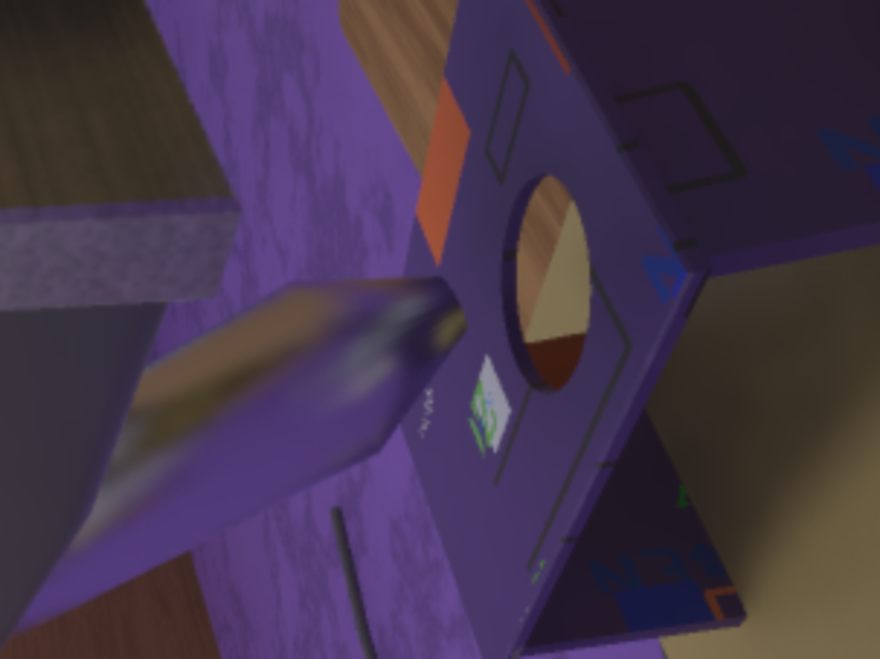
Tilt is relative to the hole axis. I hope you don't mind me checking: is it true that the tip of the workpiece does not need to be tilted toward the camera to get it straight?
Yes
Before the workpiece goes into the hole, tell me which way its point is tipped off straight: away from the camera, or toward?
Toward
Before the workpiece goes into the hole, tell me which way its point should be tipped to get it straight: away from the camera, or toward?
Away
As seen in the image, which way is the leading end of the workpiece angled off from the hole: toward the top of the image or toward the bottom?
top
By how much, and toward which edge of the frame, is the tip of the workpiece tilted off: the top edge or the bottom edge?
19.4° toward the top edge
